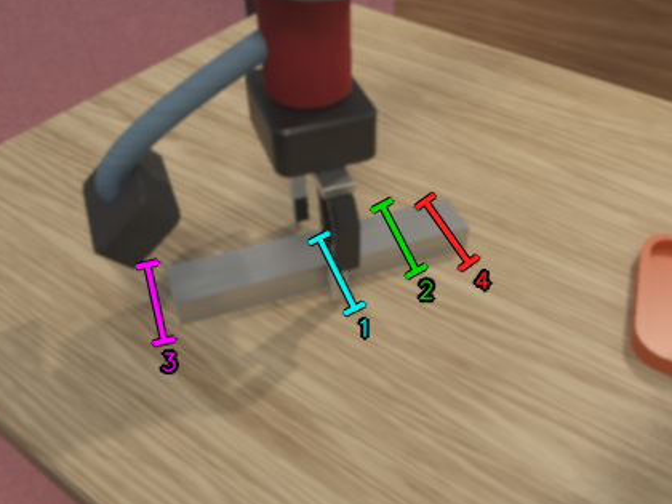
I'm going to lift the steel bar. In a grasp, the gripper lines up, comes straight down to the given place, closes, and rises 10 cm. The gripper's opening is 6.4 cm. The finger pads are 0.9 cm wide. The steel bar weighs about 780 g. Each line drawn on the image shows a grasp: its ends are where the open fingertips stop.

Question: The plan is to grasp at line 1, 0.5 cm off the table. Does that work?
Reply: Yes.
